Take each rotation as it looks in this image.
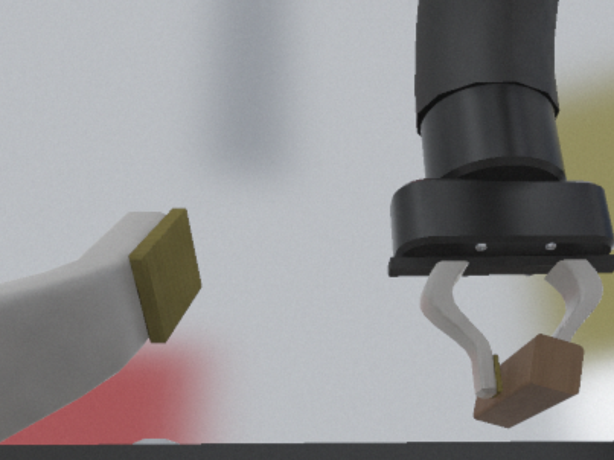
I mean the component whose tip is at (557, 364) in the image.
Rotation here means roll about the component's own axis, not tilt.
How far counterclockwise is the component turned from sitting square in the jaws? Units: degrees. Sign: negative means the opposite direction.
-18
